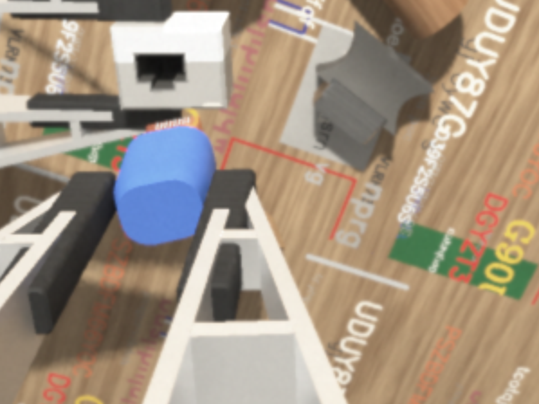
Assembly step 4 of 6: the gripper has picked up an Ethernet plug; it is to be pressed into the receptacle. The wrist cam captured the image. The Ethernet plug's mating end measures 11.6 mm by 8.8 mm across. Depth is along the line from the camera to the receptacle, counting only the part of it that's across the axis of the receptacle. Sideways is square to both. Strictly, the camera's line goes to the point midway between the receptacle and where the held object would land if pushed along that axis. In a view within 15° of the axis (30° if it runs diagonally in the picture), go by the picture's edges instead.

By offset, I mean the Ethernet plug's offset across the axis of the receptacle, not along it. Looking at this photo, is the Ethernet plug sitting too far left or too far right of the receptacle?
It's sitting too far right.

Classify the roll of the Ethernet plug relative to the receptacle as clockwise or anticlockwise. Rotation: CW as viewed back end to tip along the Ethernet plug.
anticlockwise

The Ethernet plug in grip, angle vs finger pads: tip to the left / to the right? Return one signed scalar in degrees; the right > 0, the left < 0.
-6

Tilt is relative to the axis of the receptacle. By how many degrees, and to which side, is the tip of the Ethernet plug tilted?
5° to the left

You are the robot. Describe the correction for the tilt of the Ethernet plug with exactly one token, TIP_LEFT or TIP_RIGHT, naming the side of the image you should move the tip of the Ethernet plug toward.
TIP_RIGHT

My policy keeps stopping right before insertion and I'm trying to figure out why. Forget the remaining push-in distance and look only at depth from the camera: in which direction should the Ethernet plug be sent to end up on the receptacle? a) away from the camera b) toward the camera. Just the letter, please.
b

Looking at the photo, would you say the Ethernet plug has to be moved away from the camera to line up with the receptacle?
No
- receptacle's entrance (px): (160, 68)
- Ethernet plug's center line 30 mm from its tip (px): (165, 191)
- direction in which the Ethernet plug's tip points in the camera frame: [-0.16, -0.39, 0.91]
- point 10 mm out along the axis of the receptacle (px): (152, 80)
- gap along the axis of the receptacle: 28.6 mm
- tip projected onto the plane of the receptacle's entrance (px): (196, 91)
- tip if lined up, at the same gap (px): (135, 106)
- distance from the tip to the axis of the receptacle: 10.9 mm
